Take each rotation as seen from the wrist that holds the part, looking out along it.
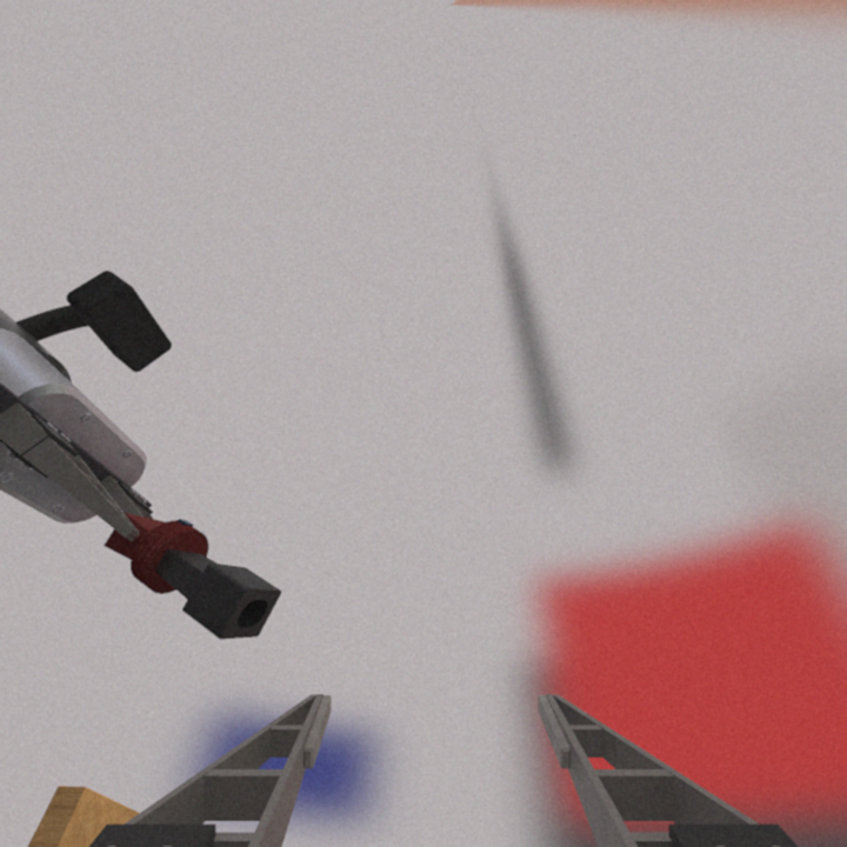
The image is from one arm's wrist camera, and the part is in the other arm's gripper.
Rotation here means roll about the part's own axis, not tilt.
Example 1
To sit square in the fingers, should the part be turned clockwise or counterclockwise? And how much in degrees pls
17° counterclockwise
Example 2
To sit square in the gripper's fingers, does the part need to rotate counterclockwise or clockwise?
counterclockwise
